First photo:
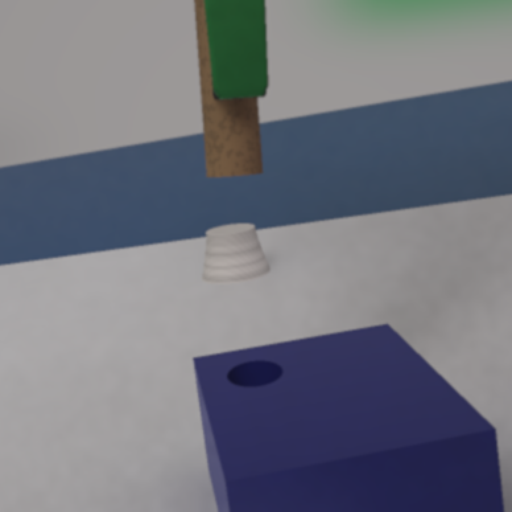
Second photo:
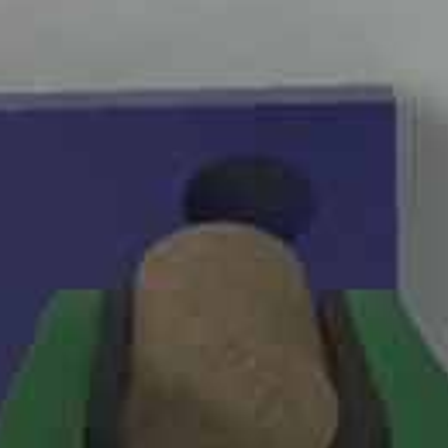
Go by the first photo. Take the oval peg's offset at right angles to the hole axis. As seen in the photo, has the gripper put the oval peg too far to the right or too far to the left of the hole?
It has put it too far to the right.
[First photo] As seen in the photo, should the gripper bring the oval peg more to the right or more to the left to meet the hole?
It should bring it more to the left.
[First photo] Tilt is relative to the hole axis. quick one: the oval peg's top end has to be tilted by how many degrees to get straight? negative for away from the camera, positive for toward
+6.2°
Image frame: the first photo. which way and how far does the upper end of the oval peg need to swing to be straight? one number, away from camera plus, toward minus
-6.2°
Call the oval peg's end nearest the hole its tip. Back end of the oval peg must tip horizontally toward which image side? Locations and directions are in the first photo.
Left
